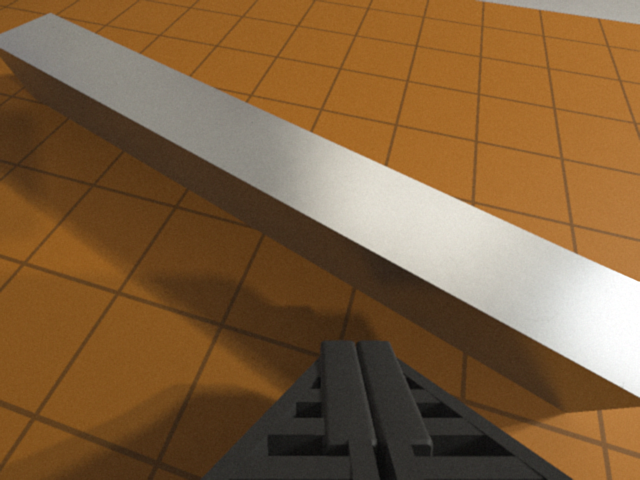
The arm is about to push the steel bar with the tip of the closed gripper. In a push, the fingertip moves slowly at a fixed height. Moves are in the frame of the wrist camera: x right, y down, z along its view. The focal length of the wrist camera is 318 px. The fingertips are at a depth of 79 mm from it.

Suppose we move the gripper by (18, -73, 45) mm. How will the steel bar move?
It slides, and turns counterclockwise by about 30° (seen from above).
